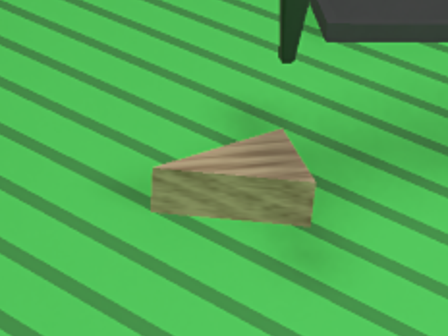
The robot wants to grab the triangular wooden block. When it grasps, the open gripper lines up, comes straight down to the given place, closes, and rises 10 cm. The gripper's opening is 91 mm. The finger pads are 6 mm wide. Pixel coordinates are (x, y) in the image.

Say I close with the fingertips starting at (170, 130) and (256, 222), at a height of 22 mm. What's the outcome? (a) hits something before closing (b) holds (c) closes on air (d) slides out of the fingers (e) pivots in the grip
b
